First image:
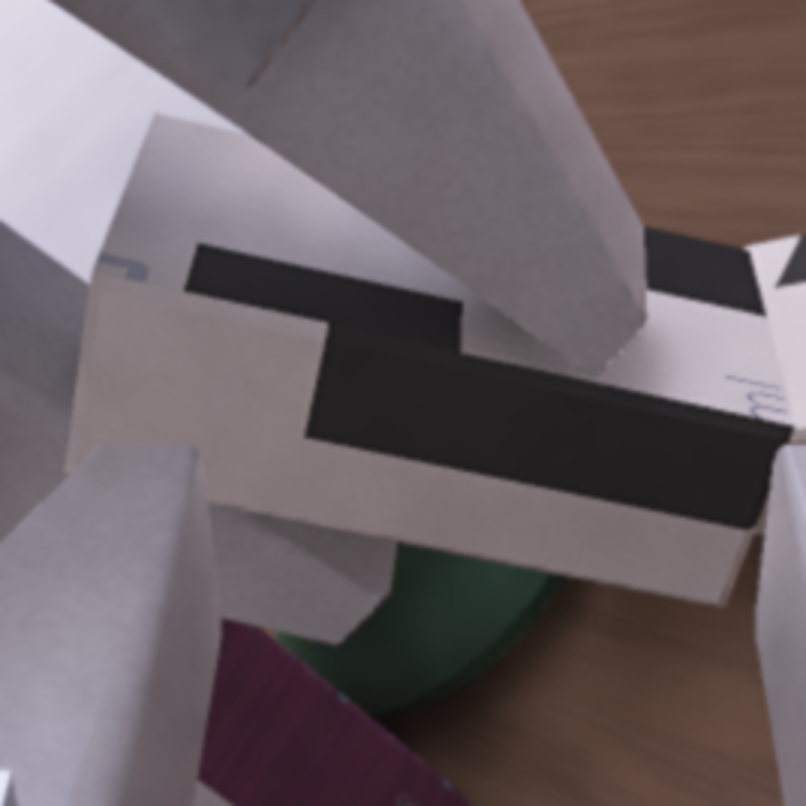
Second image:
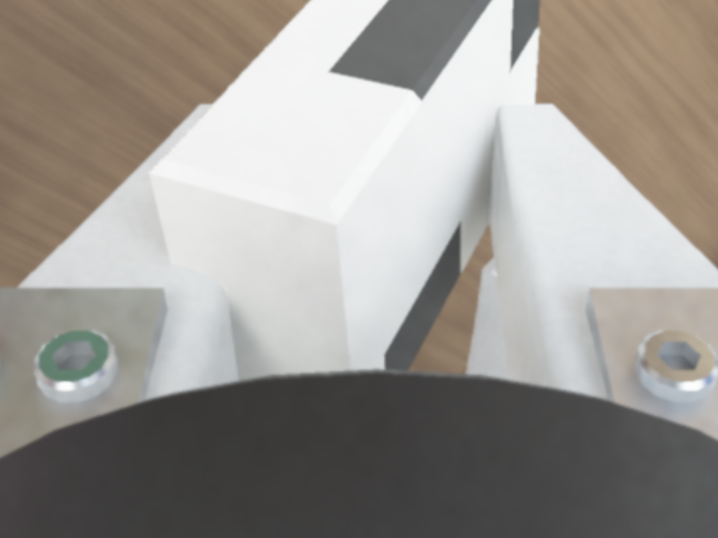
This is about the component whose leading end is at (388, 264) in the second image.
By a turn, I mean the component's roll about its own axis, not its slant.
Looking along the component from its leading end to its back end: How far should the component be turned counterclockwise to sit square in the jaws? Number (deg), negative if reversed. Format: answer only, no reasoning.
-24
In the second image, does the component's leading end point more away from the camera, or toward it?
away
